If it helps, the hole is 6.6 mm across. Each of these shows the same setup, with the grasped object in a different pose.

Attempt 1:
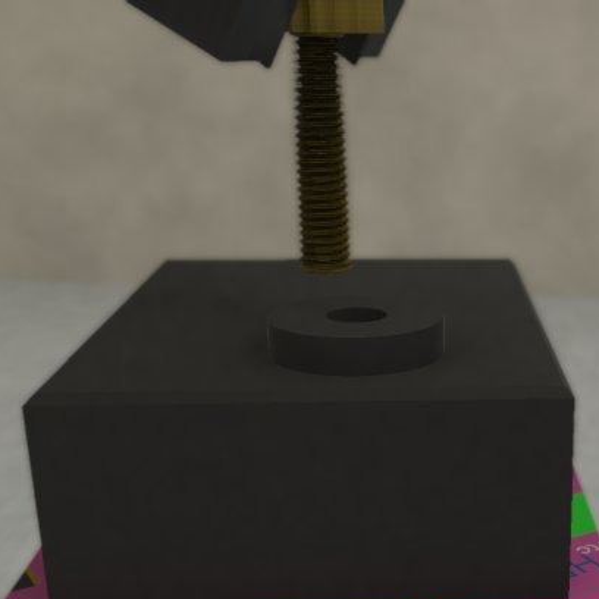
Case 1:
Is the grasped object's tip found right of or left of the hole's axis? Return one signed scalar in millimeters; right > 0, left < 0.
-3.1

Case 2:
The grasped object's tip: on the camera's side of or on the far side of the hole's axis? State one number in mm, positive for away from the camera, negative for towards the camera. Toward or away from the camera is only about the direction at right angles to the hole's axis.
11.0

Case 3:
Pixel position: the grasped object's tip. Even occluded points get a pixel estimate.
[326, 268]

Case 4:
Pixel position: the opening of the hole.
[356, 314]

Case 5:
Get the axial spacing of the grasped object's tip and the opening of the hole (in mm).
2.8 mm

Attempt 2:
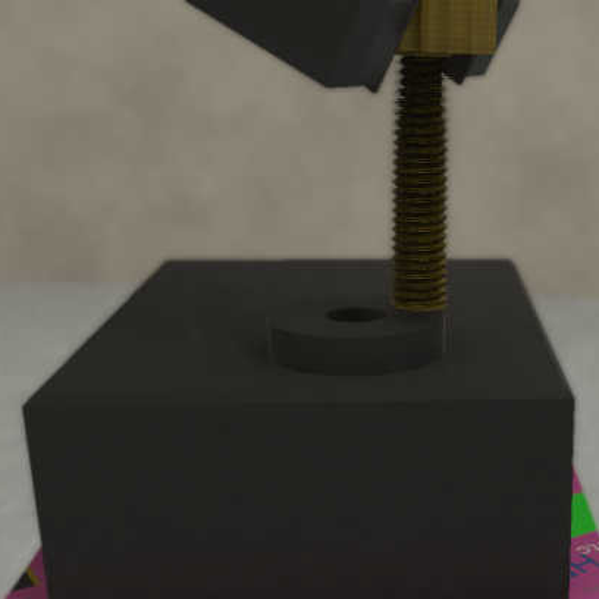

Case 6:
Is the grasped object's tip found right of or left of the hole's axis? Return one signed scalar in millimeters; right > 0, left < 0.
6.5

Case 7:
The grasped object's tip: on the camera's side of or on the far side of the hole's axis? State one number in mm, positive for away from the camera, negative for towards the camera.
-1.9

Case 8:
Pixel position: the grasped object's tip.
[418, 305]

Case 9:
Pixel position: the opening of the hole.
[356, 314]

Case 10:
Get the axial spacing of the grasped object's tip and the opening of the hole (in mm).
1.4 mm

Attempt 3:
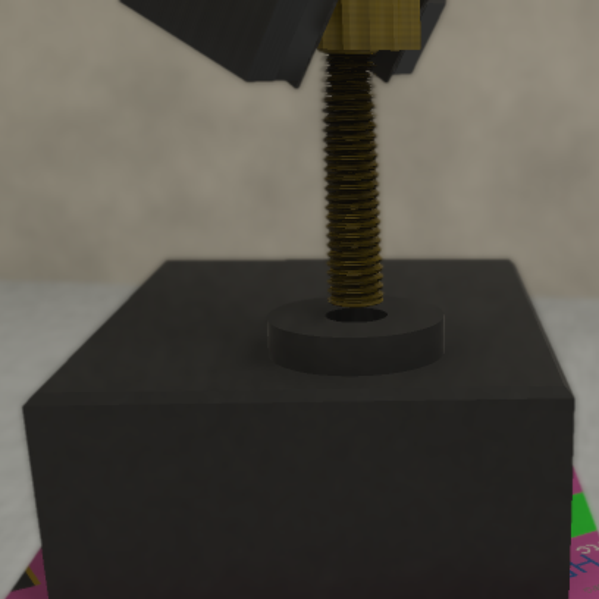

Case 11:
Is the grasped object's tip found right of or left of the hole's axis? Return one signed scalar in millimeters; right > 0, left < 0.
0.0

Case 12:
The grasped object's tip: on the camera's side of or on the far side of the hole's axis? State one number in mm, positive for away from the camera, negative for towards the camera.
0.0

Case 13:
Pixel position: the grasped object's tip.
[355, 301]

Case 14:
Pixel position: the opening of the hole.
[356, 314]

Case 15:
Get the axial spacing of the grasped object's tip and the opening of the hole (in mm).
1.4 mm

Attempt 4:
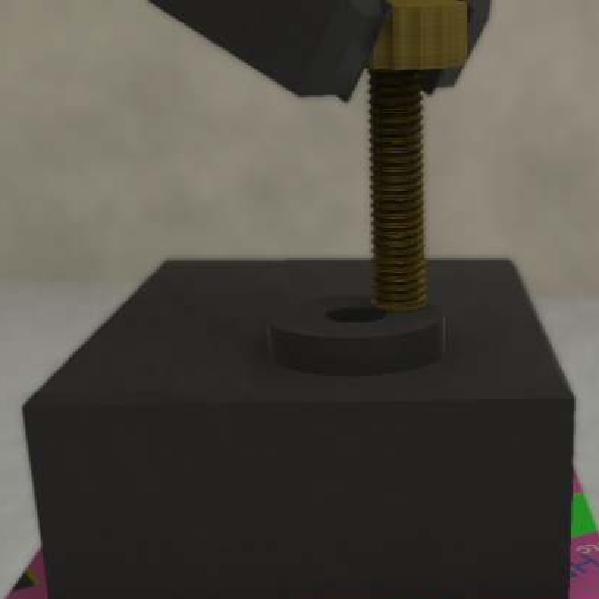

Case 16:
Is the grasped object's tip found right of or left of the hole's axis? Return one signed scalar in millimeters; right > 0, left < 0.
4.6

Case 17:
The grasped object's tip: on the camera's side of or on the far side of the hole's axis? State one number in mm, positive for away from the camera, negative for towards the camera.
3.1

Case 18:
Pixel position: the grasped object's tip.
[399, 304]

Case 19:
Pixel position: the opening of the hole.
[356, 314]

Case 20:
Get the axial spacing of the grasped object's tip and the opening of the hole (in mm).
0.4 mm

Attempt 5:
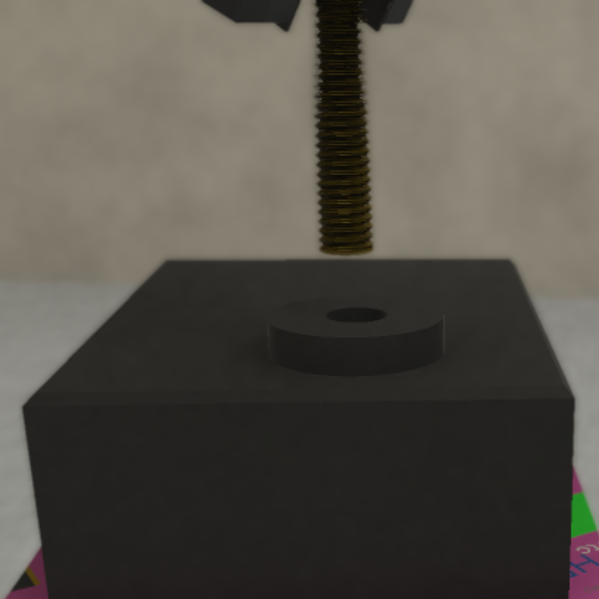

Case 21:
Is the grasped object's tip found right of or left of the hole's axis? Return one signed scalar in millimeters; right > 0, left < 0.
-0.8

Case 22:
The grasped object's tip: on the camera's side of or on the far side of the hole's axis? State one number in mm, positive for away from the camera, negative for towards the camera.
1.6

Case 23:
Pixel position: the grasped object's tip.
[346, 250]

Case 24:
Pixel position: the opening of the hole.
[356, 314]

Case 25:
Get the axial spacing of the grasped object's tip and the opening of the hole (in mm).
6.5 mm

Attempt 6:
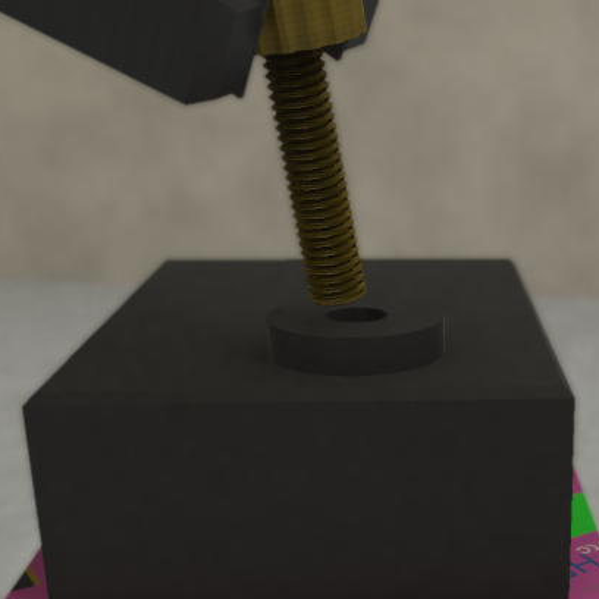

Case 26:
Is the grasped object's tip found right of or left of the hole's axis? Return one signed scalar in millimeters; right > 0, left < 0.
-1.8

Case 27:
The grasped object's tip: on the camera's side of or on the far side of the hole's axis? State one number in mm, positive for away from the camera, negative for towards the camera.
-3.2

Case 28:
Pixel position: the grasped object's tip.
[338, 295]

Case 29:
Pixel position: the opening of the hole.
[356, 314]

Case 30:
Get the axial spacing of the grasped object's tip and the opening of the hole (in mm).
2.9 mm

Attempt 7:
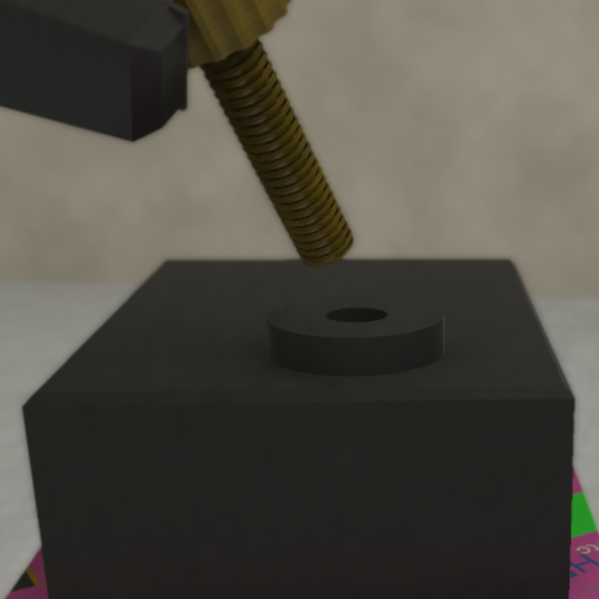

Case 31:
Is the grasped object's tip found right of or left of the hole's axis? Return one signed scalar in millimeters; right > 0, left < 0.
-2.6

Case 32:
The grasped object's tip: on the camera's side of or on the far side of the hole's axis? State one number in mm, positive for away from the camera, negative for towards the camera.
-3.0

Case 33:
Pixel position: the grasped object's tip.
[328, 248]

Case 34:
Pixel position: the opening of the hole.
[356, 314]

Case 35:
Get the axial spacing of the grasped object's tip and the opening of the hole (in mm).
7.6 mm

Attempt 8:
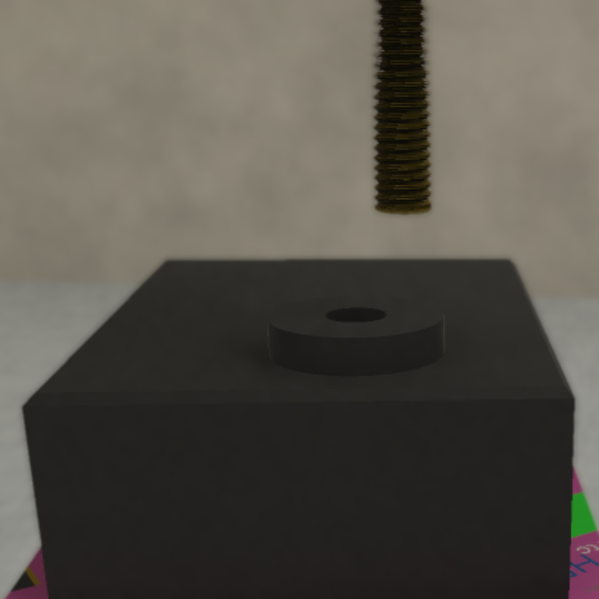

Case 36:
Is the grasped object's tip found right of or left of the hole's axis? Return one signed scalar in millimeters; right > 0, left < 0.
5.1

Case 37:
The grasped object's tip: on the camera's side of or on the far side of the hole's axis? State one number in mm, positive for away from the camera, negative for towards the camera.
-3.9

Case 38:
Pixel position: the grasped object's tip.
[403, 209]

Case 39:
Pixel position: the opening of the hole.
[356, 314]

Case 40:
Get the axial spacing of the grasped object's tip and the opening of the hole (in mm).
11.6 mm
